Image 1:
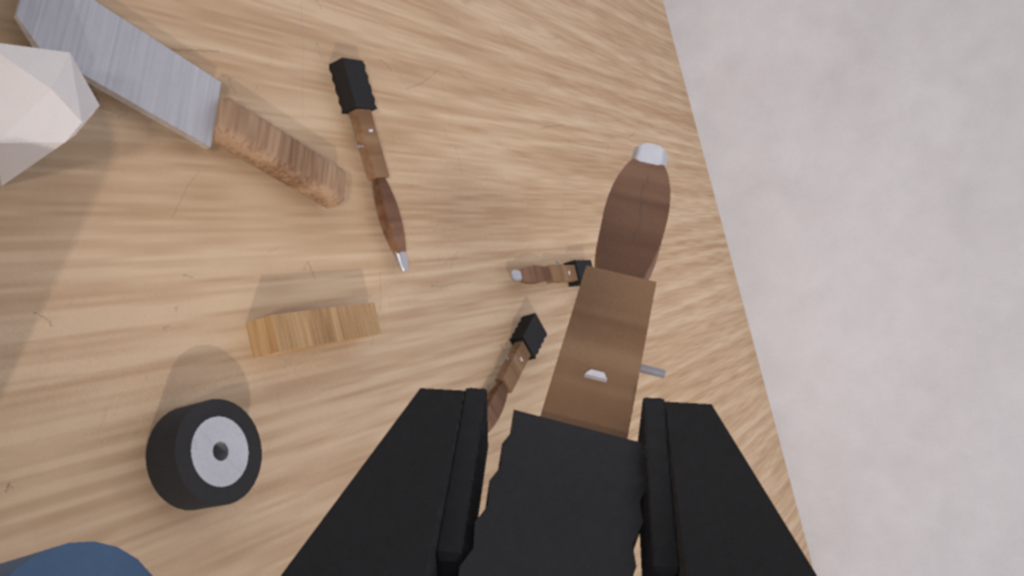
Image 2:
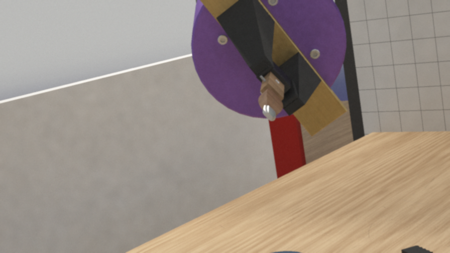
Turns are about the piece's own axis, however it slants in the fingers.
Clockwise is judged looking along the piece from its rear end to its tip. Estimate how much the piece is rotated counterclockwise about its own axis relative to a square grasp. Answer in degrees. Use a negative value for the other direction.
-7
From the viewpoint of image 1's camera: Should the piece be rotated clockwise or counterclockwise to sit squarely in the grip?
counterclockwise
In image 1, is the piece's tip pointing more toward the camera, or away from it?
away
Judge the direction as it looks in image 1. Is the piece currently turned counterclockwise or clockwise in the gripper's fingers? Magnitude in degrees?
7 degrees clockwise
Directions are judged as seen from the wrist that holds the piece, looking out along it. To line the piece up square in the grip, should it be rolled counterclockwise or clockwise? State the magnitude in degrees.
7 degrees counterclockwise
